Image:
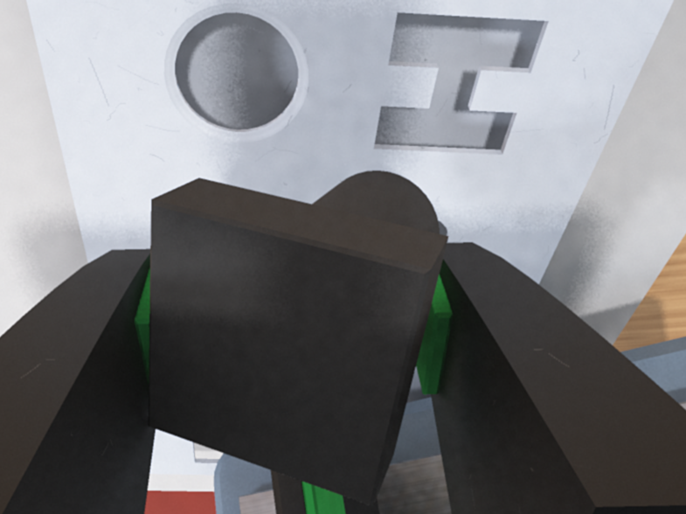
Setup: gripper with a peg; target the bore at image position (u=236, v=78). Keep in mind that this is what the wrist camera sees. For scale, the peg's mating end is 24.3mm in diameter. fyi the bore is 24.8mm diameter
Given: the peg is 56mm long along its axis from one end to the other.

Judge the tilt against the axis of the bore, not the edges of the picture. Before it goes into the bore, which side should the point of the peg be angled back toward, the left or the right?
It should be angled back toward the left.

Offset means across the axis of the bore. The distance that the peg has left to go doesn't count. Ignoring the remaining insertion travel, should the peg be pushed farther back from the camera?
No.

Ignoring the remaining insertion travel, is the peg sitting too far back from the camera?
Yes.

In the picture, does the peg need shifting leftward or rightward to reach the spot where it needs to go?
It needs shifting leftward.

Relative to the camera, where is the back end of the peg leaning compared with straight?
Toward the camera
